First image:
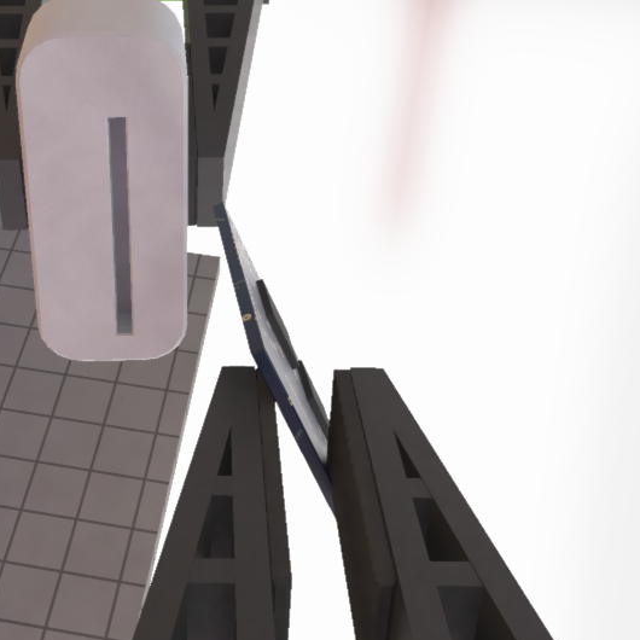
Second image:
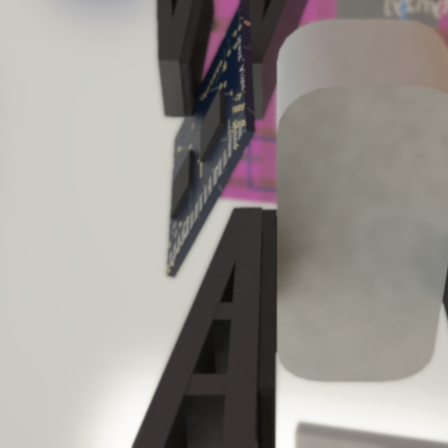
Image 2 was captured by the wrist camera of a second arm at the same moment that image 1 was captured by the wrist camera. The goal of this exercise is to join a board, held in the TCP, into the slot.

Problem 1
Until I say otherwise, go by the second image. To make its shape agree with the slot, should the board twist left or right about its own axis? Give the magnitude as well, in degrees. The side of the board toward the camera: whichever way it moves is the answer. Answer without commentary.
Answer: Left, 24°

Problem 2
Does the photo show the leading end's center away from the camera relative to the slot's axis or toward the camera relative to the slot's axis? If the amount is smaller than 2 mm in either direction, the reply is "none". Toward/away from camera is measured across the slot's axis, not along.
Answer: Away

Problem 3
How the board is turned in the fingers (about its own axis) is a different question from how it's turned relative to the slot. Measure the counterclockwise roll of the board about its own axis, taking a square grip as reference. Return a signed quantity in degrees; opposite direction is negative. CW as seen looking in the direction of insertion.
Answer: 24

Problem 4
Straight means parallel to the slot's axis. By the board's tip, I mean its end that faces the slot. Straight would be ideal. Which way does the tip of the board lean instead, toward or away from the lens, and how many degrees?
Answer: Away from the lens, 3°

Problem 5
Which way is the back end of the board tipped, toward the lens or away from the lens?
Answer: Toward the lens

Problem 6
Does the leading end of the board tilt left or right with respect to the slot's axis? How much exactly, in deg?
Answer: Right, 3°

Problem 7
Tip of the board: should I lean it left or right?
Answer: Left.
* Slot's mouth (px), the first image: [120, 233]
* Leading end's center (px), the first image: [265, 301]
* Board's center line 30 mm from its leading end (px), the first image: [304, 430]
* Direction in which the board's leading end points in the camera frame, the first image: [-0.10, -0.50, 0.86]
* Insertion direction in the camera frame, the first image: [-0.05, -0.54, 0.84]
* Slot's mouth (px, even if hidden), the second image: [341, 193]
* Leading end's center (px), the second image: [207, 209]
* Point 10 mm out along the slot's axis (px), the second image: [338, 151]
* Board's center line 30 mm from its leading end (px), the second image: [209, 94]
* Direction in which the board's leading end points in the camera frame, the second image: [0.05, 0.64, -0.77]
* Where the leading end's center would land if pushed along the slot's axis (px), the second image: [205, 234]
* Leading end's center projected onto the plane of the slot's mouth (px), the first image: [261, 280]

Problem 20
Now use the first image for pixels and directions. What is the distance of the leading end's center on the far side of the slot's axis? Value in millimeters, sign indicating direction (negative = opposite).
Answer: 10

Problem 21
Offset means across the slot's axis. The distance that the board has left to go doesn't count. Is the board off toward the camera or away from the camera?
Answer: away from the camera
